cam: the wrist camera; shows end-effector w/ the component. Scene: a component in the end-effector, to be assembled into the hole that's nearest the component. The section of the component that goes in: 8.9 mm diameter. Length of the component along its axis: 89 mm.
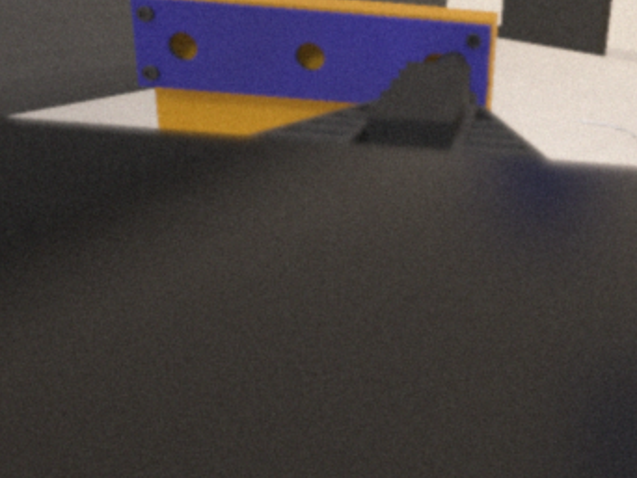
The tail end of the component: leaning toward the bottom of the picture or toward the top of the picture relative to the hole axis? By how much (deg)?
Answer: 0 degrees

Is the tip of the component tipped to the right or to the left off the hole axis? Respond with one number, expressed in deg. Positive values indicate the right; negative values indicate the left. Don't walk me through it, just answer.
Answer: -3

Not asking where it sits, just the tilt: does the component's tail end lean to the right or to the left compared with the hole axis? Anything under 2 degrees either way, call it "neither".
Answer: Right

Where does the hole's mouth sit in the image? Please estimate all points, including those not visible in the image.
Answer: (436, 66)

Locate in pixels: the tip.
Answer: (454, 63)

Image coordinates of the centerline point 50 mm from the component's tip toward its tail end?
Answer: (436, 106)

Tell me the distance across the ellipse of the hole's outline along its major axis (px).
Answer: 30 px

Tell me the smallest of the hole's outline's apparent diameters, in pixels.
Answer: 28 px

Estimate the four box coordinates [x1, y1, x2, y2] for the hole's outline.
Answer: [421, 52, 451, 81]

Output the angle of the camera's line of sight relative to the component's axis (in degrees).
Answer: 13 degrees

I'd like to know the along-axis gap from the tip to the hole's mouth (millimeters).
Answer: 0 mm

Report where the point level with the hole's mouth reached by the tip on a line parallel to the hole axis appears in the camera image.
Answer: (454, 62)

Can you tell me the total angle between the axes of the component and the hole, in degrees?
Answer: 3 degrees
